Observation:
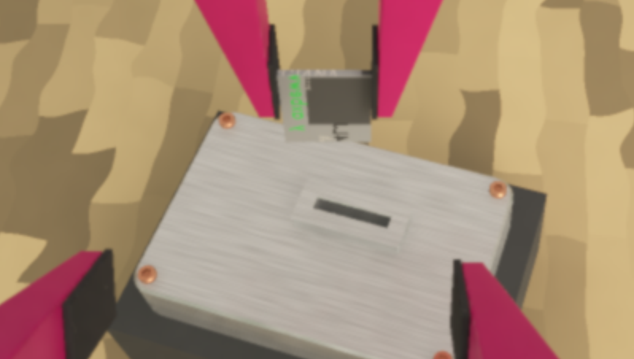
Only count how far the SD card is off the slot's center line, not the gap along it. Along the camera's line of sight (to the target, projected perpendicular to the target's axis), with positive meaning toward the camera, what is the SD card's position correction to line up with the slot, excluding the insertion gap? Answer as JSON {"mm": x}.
{"mm": -3.2}

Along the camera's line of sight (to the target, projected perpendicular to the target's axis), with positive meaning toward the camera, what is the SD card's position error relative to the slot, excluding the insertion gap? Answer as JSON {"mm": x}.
{"mm": 3.2}

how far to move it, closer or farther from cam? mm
farther, 3.2 mm

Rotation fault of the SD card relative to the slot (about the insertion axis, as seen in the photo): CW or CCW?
CCW

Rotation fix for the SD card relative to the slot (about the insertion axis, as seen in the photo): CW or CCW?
CW

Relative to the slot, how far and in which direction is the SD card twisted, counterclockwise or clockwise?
It's twisted 20° counterclockwise.

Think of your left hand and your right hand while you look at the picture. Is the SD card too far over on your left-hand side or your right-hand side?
It's too far over on the left-hand side.

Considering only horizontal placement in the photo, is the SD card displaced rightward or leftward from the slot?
It's displaced leftward.

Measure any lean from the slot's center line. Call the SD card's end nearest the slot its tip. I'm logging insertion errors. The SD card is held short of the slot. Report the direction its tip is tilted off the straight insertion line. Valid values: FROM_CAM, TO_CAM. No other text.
FROM_CAM

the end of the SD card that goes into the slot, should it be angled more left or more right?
right

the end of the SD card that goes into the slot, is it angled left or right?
left

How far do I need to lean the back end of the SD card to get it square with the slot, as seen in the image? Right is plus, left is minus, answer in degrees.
-5°
